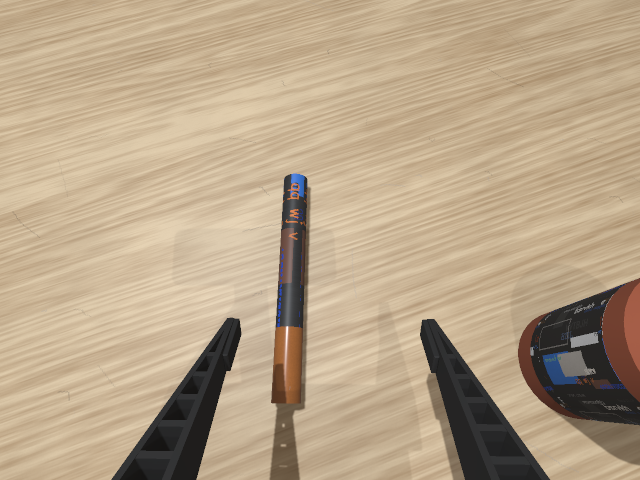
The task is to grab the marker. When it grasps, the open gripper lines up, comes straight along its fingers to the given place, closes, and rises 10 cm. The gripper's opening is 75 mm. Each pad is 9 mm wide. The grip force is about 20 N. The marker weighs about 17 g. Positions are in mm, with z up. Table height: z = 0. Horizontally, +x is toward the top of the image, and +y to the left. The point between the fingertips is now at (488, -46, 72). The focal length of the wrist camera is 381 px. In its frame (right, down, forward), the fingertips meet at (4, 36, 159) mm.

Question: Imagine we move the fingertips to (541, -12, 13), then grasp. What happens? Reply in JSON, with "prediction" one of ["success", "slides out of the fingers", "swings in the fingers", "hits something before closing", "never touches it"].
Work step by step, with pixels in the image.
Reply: Open fingertips: (215, 254) and (336, 255)
Their height above the table: 13 mm
Way in: clear.
The fingers overlap it by 10 mm from their tips.
Width at the pads: 15 mm
Once gripped, the pads press on it about 15° from head-on.
Weight: about 17 g
Center of mass: (291, 279)
The pads can hold that.
Answer: {"prediction": "success"}

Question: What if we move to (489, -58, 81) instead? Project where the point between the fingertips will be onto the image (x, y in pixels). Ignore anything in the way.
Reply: (362, 321)

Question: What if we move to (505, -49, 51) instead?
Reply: (335, 298)

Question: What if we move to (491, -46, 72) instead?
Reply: (330, 319)

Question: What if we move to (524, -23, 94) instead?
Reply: (271, 225)

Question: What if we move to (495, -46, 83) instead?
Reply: (330, 304)
